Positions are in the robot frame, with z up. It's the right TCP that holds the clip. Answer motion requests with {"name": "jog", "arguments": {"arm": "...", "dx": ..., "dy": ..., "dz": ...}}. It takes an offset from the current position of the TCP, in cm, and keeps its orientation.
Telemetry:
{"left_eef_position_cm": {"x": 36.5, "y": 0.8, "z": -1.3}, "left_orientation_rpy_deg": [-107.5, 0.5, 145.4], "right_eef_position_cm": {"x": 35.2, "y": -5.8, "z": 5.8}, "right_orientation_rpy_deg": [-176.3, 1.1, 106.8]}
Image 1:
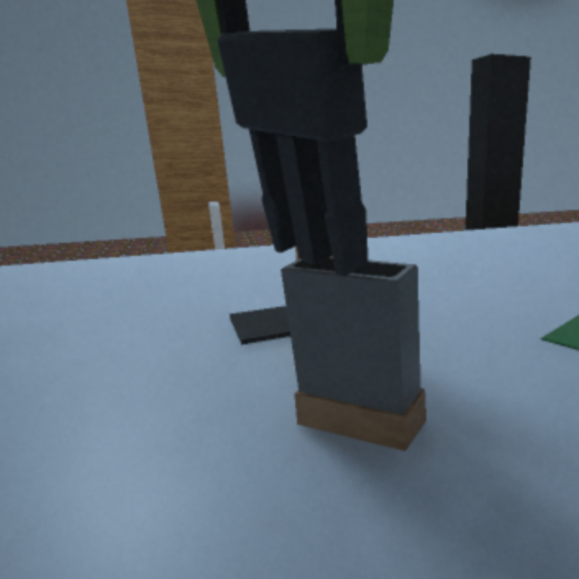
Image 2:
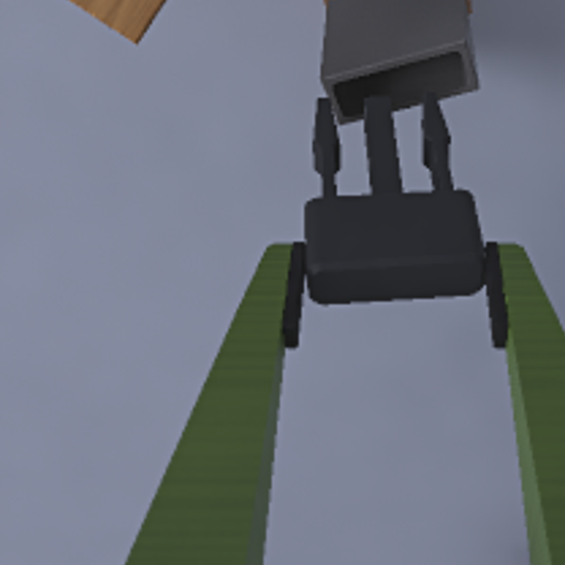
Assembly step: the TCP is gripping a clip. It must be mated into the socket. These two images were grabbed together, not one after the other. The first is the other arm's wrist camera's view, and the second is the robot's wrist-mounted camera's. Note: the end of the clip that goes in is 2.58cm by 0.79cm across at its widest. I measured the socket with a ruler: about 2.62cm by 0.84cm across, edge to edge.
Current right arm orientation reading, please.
[-176.3, 1.1, 106.8]
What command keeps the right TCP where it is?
{"name": "jog", "arguments": {"arm": "right", "dx": 0.0, "dy": 0.0, "dz": 0.0}}
